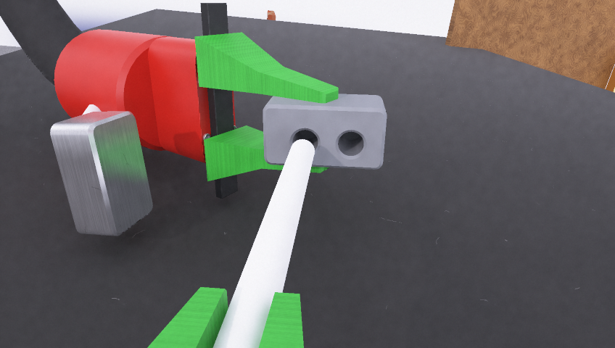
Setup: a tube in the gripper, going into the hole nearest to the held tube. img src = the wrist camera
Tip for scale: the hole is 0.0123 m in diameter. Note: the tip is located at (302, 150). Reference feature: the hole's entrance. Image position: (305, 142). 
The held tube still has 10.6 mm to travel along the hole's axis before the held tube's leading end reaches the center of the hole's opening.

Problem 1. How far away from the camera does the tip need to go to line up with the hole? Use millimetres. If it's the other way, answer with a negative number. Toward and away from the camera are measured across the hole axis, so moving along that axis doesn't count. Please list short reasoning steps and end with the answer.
Tip at (302, 150), hole at (305, 142)
Gap along the axis ≈ 10.6 mm
Pushed straight in, it lands at (305, 143)
Its miss has a component of 0.0 px away from the camera
Scale that way ≈ 1.96 px/mm
Offset = 0.0 / 1.96 = 0.0 mm
Answer: 0.0

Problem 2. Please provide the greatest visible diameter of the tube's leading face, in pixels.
24 px

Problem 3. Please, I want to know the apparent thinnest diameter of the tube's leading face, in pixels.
22 px

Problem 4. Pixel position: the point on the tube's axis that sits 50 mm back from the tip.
(287, 200)

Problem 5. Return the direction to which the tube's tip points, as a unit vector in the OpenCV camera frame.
[0.08, -0.38, 0.92]

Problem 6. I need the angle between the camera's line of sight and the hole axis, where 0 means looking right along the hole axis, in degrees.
20 degrees

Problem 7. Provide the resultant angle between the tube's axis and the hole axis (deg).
0 degrees
